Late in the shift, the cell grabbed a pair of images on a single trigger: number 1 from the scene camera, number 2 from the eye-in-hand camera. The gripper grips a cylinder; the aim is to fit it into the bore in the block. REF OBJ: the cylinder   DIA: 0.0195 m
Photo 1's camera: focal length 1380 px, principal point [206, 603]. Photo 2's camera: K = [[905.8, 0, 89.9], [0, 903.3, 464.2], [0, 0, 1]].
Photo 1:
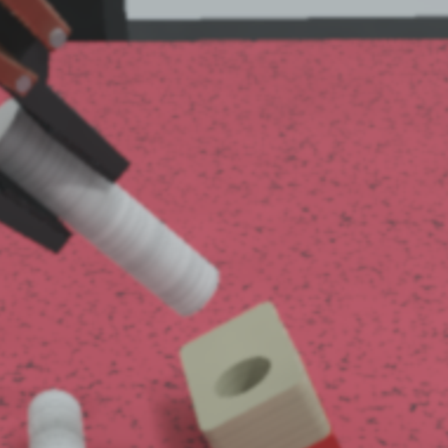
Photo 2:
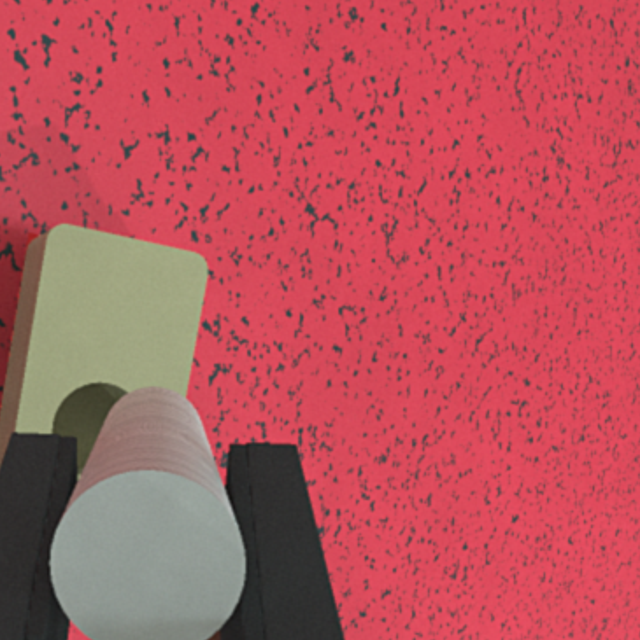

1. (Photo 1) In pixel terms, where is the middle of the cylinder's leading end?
[197, 292]
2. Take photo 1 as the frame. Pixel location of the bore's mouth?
[242, 376]
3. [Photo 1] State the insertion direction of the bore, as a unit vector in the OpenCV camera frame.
[0.45, 0.69, 0.57]
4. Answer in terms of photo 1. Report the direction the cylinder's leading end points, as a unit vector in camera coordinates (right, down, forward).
[0.69, 0.45, 0.57]
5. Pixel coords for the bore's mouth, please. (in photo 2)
[99, 430]
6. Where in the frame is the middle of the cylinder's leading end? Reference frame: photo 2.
[152, 436]
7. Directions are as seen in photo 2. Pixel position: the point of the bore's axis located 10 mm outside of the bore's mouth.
[111, 434]
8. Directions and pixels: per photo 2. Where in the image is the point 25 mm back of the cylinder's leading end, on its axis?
[151, 458]
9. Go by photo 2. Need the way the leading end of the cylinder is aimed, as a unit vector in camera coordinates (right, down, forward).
[0.07, -0.18, 0.98]
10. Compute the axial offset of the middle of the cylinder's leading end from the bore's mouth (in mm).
35.0
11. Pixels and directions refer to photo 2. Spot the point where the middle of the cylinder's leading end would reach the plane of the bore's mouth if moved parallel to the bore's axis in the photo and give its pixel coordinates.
[103, 422]
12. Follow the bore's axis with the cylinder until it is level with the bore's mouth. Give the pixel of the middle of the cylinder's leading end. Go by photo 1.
[243, 373]
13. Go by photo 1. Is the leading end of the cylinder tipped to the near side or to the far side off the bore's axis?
far side
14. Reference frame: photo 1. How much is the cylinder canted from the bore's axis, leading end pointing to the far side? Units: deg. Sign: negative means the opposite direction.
5
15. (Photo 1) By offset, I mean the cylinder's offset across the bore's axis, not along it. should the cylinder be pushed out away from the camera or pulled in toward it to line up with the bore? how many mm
pulled in toward the camera, 2.1 mm
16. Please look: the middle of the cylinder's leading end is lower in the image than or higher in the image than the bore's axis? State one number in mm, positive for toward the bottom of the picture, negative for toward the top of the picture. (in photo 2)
-2.2
